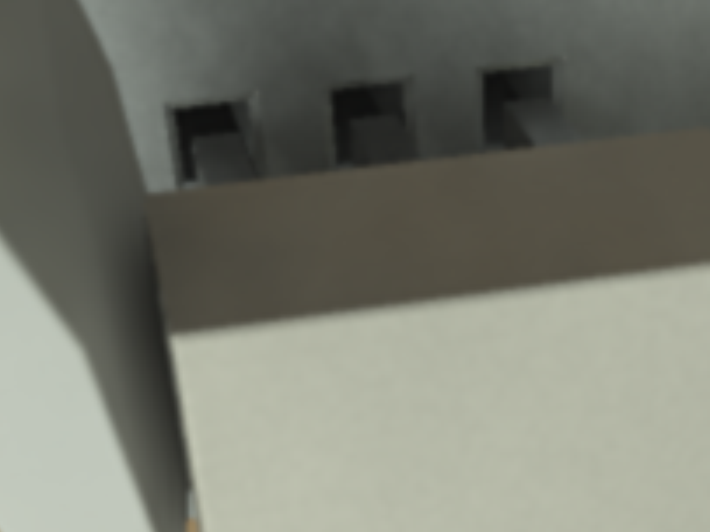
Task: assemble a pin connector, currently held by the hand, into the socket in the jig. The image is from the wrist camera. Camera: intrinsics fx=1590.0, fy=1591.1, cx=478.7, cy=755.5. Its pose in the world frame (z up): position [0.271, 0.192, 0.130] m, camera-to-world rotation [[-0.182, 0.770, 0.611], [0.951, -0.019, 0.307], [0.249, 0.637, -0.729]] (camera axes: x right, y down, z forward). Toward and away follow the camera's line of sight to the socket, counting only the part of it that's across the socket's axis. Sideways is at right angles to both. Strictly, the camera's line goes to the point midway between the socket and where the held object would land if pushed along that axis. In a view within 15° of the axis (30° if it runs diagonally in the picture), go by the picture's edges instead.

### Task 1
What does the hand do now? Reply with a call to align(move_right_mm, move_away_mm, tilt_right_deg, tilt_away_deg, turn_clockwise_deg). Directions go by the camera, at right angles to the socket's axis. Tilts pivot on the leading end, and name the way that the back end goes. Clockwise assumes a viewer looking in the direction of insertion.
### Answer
align(0.3, -0.1, 1, 0, 0)

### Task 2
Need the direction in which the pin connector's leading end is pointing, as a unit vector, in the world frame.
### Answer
[0.00, 0.01, -1.00]

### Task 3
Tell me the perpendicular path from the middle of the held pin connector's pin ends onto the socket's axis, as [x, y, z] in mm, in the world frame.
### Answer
[-0.3, 0.2, 0.0]

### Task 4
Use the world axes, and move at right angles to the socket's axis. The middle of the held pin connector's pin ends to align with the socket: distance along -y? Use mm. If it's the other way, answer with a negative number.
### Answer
-0.2
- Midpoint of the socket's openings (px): (376, 202)
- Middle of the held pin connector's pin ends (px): (380, 217)
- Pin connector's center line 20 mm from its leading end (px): (435, 329)
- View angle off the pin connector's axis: 24.5 deg
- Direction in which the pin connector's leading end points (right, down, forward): [-0.24, -0.64, 0.73]
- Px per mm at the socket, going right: 12.6
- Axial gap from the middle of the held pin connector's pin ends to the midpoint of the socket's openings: 2.4 mm
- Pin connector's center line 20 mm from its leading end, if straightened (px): (438, 328)
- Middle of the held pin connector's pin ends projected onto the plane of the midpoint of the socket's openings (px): (374, 205)
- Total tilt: 0.7 deg
